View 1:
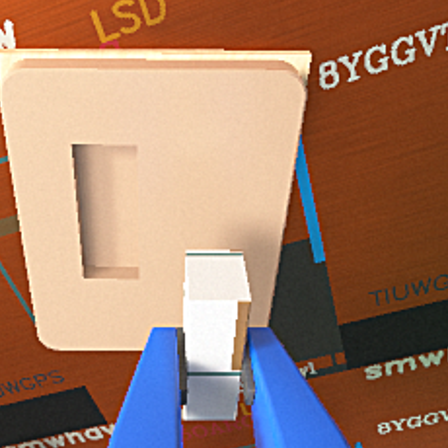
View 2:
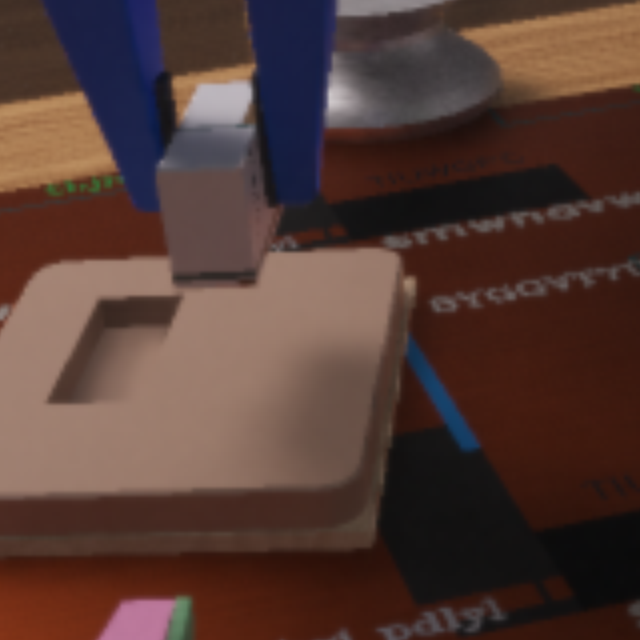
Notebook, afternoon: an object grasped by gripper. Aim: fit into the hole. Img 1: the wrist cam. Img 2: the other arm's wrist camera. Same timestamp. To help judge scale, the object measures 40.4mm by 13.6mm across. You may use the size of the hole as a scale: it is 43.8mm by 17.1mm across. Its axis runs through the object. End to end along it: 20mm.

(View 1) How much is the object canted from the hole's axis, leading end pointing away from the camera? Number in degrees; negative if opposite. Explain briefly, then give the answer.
If it were straight, the object would be seen about 41° from end-on
It's seen about 41° from end-on
Its rear end leans 41 - 41 = 0°
Answer: 0
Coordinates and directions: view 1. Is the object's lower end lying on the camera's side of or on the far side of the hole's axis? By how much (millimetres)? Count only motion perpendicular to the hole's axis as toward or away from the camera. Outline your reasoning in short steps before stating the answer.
View 1: leading end at (209, 311), hole at (108, 217)
View 2: leading end at (234, 239), hole at (117, 346)
Let g be the gap along the axis, d the offset away from view 1's camera, and s the offset to the right in view 1
s ≈ 27.5 mm
In view 1 it looks 21.3 mm out along the axis: 0.53 g + 0.84 d - 0.12 s = 21.3
In view 2 it looks 14.5 mm out along the axis: 0.91 g - 0.41 d - 0.12 s = 14.5
Solving: g = 25.5 mm, d = 13.2 mm
Answer: far side, 13.2 mm
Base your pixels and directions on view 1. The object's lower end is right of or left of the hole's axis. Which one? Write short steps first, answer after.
Leading end at (209, 311), hole at (108, 217)
Gap along the axis ≈ 25.6 mm
Pushed straight in, it lands at (203, 255)
Its miss has a component of 95.1 px right
Scale that way ≈ 3.46 px/mm
Offset = 95.1 / 3.46 = 27.5 mm
Answer: right
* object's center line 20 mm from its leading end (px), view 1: (214, 366)
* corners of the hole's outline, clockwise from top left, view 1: (71, 144), (137, 144), (139, 279), (83, 278)
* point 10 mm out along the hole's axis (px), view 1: (105, 237)
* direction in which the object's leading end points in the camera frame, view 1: [0.00, -0.65, 0.76]
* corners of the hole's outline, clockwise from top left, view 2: (99, 298), (184, 294), (139, 401), (44, 404)
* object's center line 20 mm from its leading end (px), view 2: (218, 123)
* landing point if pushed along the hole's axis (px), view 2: (253, 374)
